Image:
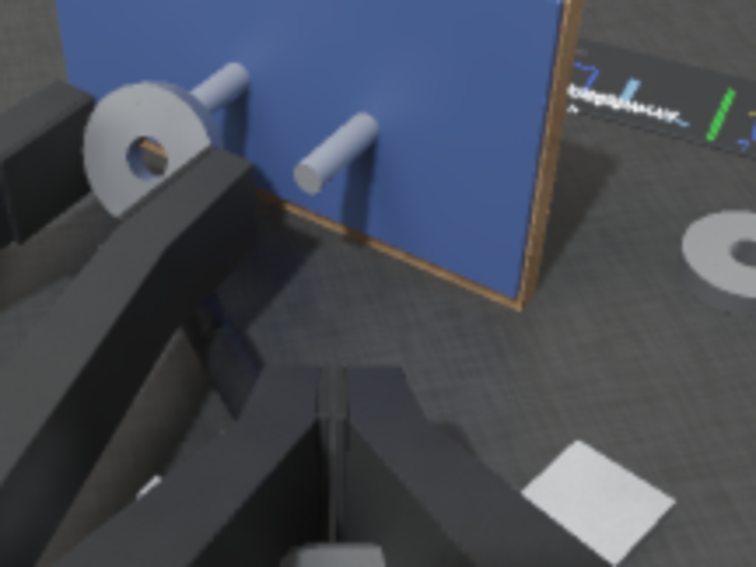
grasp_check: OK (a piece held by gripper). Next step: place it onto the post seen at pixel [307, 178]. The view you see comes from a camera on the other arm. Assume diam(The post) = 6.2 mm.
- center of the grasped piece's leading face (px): [161, 154]
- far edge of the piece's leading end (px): [111, 190]
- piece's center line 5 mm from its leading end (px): [148, 158]
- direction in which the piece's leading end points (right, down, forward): [0.35, -0.32, 0.88]
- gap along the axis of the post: 7.5 mm
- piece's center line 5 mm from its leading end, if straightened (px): [144, 167]
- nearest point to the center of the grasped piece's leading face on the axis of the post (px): [283, 199]
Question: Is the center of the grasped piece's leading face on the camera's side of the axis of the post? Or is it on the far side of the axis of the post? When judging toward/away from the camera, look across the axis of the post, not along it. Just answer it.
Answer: far side
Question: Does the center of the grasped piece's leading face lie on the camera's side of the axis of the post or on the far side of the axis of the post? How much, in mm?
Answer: 20.5 mm to the far side
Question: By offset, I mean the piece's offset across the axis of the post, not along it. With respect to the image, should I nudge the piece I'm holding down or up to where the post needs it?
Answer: down
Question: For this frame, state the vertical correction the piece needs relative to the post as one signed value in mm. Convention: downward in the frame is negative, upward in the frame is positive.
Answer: -20.6 mm
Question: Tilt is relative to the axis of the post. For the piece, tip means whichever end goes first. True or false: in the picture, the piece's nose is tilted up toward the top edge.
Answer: False
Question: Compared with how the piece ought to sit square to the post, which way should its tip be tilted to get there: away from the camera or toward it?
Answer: Toward it
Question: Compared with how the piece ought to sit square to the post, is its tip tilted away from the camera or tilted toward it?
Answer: Away from the camera
